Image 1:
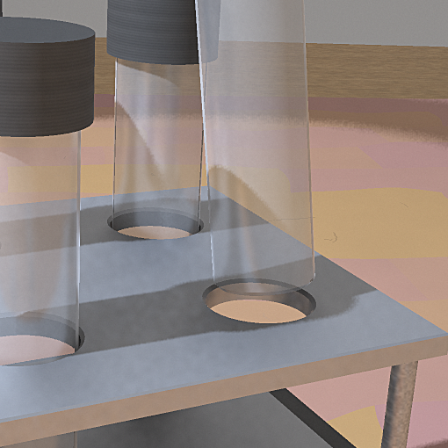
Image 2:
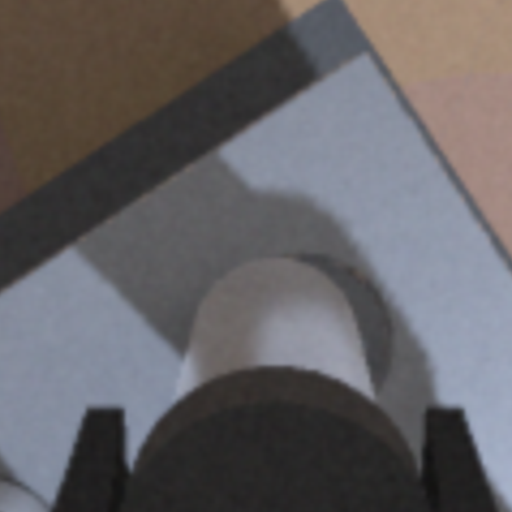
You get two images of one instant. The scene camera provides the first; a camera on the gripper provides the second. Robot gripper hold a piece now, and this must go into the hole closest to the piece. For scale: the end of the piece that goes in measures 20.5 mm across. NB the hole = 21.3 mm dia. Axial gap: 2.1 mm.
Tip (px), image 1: (264, 282)
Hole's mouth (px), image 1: (259, 299)
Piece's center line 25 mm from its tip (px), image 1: (258, 159)
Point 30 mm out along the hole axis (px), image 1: (270, 153)
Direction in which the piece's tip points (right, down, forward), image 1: [0.05, 0.97, 0.26]
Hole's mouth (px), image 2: (304, 342)
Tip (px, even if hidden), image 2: (274, 338)
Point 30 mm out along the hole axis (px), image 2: (336, 354)
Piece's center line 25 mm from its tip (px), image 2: (274, 377)
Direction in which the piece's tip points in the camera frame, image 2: [0.00, -0.14, 0.99]
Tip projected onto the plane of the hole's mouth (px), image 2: (273, 337)
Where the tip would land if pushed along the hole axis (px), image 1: (263, 292)

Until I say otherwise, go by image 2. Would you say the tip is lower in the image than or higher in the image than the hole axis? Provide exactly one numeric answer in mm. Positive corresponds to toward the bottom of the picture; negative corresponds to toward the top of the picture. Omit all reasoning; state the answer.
-0.7

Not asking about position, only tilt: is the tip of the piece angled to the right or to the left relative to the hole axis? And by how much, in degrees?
6 degrees right

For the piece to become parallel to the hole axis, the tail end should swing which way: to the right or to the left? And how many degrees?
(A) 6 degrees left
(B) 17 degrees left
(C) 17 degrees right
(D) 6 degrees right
D

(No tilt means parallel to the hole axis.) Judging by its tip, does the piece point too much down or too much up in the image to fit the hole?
up

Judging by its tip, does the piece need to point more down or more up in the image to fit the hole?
down

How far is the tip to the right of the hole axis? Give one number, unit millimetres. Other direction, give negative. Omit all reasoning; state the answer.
-4.0

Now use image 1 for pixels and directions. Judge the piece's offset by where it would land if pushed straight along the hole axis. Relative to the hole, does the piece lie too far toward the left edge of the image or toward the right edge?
It lies too far toward the right edge.

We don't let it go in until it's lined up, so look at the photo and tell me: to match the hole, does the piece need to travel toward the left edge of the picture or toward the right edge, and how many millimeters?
Toward the left edge, 0.8 mm
